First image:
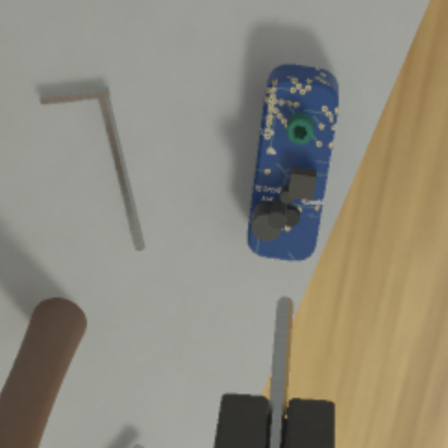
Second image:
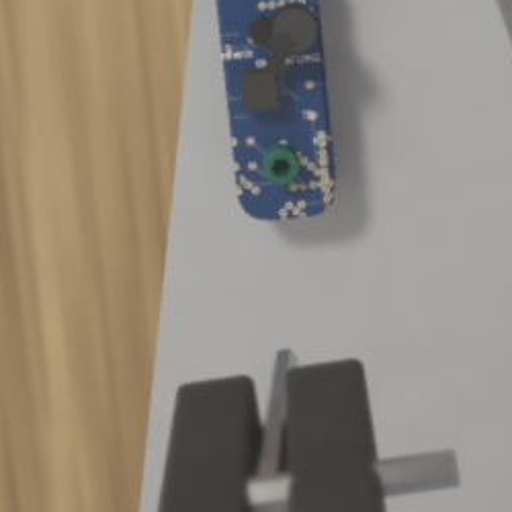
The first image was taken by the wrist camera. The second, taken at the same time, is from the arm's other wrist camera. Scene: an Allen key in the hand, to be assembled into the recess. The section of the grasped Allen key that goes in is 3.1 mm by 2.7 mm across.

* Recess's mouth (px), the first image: (299, 132)
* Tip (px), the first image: (285, 301)
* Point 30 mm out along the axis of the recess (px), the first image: (295, 184)
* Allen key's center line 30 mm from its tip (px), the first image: (276, 428)
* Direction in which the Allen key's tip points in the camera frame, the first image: [0.00, -0.66, 0.75]
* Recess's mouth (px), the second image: (281, 168)
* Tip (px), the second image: (285, 359)
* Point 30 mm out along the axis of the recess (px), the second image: (282, 224)
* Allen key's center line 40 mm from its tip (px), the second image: (271, 472)
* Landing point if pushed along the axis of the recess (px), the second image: (281, 166)
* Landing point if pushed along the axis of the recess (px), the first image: (299, 133)
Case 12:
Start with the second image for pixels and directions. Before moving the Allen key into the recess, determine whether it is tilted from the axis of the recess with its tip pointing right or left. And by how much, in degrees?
Right, 2°
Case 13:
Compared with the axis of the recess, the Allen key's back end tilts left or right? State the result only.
Left
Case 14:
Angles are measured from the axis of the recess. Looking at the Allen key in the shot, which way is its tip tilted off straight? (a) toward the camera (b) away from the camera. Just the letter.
b
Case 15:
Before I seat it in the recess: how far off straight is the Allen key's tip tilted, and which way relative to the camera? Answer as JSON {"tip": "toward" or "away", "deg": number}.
{"tip": "away", "deg": 11}
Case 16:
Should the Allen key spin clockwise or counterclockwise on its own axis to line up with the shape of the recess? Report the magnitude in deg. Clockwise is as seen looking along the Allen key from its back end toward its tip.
Can't tell exactly from this view: probably between 11° clockwise and 19° counterclockwise. A closer look or another angle would help.
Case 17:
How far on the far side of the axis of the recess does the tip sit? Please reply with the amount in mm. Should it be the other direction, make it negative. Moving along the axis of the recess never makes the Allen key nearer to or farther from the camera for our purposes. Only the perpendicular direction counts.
0
